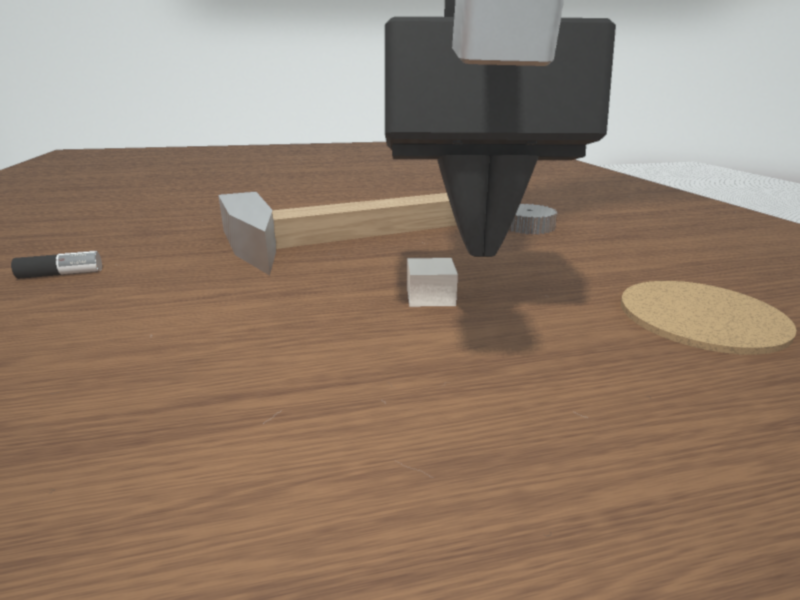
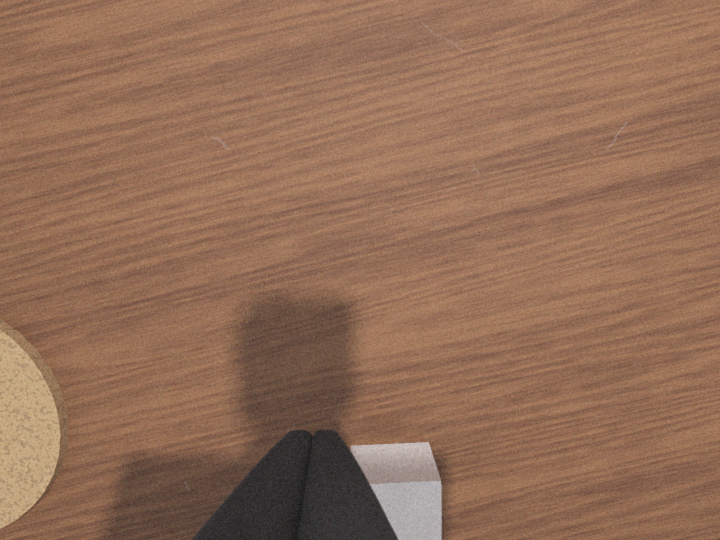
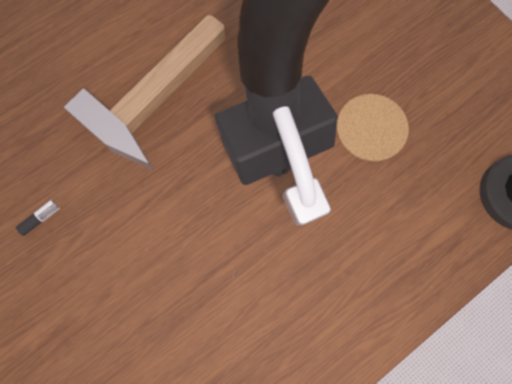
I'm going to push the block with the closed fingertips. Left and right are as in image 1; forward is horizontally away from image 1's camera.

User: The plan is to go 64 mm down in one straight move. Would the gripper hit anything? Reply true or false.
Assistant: true
